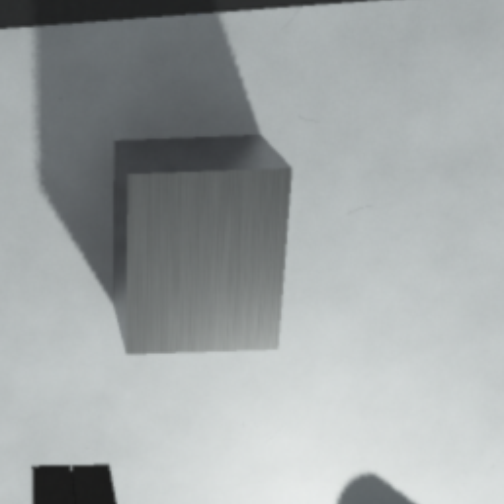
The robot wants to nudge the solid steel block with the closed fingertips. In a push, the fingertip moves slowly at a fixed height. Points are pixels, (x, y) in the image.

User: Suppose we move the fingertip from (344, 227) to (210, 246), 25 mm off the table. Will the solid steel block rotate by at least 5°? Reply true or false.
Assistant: false
